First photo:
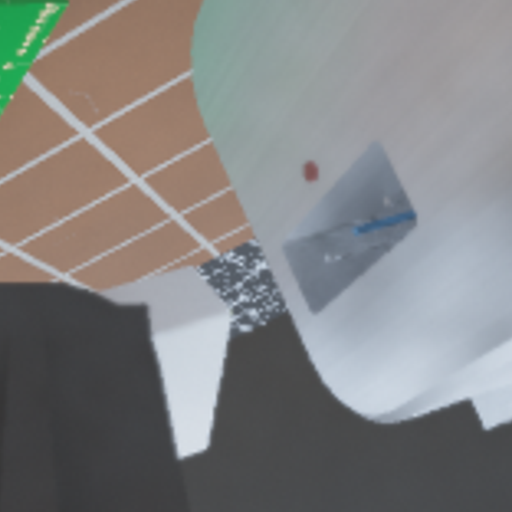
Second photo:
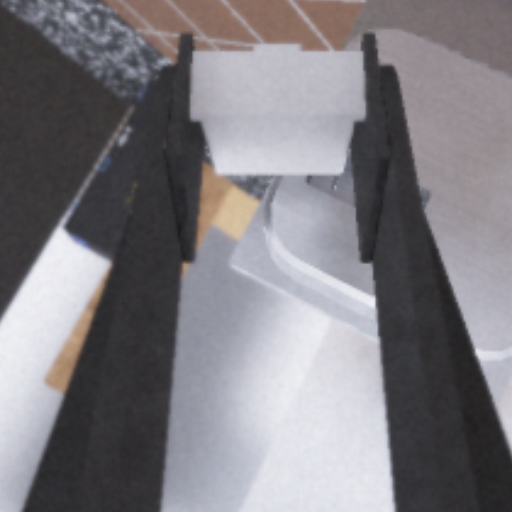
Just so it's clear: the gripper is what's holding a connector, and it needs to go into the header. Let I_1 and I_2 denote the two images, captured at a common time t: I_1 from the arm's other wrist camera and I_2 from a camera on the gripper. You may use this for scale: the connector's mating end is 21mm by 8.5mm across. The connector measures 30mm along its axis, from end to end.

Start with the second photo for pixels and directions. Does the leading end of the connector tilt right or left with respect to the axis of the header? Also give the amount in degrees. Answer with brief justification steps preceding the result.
Leading end at (279, 150)
20 mm back along its center line: (278, 109)
If it were straight, that would be at (279, 110)
The difference has a component of 1.4 px left
At about 7.04 px/mm, that's 1.4 / 7.04 = 0.2 mm
Its back end leans asin(0.2 / 20) = 1° that way, so its leading end points right
So: right, 1 degree
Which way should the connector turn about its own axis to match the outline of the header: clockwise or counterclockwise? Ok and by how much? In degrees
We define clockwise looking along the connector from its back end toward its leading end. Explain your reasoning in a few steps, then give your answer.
Across its leading end, its midline runs from (216, 150) to (342, 149)
Matched to the header, that would run from (224, 123) to (336, 177)
So it's rolled about 27° counterclockwise
So: clockwise, 27 degrees
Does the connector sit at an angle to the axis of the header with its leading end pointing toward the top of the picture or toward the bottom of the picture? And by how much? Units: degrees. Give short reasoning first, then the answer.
Leading end at (279, 150)
20 mm back along its center line: (278, 109)
If it were straight, that would be at (279, 110)
The difference has a component of 1.4 px toward the top of the picture
At about 6.64 px/mm, that's 1.4 / 6.64 = 0.2 mm
Its back end leans asin(0.2 / 20) = 1° that way, so its leading end points toward the bottom of the picture
So: down, 1 degree
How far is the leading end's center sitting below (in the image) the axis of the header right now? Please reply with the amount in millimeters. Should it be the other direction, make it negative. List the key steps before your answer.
Leading end at (279, 150), header at (368, 187)
Gap along the axis ≈ 11.6 mm
Pushed straight in, it lands at (279, 168)
Its miss has a component of 19.0 px toward the top of the picture
Scale that way ≈ 5.39 px/mm
Offset = 19.0 / 5.39 = 3.5 mm
So: -3.5
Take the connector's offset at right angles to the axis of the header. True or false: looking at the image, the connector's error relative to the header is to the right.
False
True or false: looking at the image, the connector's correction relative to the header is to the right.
True
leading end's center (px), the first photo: (200, 360)
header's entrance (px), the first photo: (342, 235)
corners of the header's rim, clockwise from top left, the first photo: (377, 136), (420, 223), (313, 317), (279, 244)
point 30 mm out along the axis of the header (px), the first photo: (63, 315)
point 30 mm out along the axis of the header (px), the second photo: (391, 137)
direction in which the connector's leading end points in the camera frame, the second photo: [0.01, 0.33, 0.94]
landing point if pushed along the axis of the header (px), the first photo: (291, 332)
